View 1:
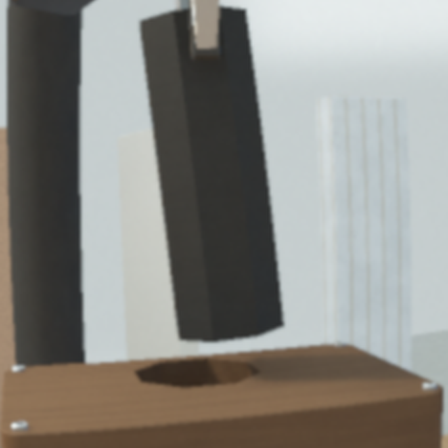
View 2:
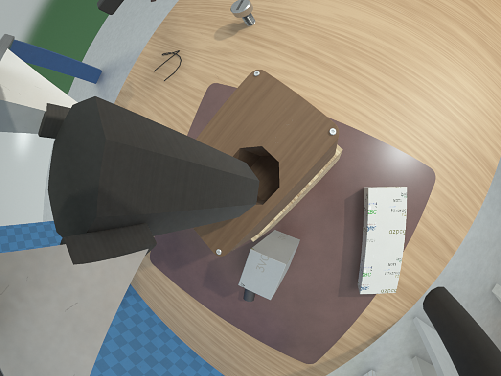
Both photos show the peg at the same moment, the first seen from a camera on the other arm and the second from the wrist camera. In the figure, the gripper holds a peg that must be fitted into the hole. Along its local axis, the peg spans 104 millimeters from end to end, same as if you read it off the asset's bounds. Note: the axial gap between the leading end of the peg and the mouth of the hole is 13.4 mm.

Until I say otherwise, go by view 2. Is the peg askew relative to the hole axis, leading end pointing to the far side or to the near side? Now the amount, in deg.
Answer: 3° to the far side
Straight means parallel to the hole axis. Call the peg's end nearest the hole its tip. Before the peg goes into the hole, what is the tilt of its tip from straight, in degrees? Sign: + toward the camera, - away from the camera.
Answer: -3°
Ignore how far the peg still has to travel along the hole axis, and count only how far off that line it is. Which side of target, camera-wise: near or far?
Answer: Far.
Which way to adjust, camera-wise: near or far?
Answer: Near.
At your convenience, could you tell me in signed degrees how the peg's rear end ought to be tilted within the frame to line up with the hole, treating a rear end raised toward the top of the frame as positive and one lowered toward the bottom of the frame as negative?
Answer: -4°
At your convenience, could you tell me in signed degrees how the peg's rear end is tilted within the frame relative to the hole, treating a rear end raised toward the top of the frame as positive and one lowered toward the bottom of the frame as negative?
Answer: +4°
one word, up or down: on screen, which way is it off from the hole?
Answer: down
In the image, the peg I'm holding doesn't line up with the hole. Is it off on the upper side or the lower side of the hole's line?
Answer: lower
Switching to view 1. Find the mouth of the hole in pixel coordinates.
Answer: (196, 371)
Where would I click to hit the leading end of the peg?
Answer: (229, 329)
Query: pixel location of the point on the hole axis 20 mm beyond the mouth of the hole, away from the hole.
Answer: (194, 312)
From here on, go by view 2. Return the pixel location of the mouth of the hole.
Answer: (251, 175)
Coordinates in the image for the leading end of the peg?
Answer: (232, 188)
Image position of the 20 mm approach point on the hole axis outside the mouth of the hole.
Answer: (239, 174)
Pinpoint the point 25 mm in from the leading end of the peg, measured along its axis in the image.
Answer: (214, 186)
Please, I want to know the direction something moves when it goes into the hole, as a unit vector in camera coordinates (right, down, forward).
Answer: [0.36, -0.01, 0.93]
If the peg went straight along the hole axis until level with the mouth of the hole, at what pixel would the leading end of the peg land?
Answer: (240, 188)
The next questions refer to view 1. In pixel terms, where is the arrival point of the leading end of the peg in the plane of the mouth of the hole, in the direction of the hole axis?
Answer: (230, 368)
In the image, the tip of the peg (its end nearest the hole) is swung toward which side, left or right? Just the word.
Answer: right
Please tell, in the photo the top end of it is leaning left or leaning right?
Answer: left
